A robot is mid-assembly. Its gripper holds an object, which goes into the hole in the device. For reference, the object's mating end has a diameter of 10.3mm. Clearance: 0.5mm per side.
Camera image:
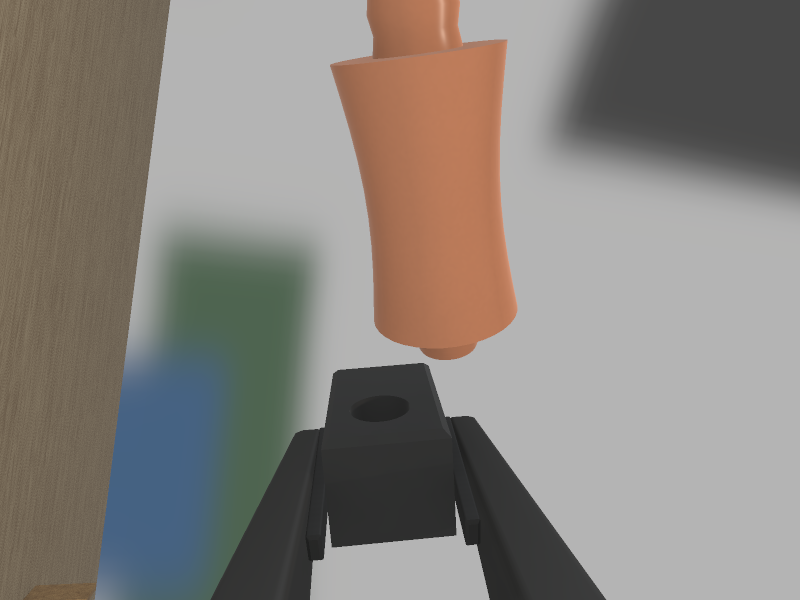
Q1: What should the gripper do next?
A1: Swing the object's back end 4° right and 13° farther from the camera, pivoting on its tip. Move the object 13.0 mm left and 2.7 mm farther from the camera. Then push it straight in.
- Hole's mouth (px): (379, 408)
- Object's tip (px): (448, 344)
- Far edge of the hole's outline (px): (380, 395)
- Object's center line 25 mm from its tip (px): (433, 206)
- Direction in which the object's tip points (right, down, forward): [0.13, 0.89, 0.44]
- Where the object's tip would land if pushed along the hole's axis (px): (451, 410)
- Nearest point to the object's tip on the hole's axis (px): (374, 344)
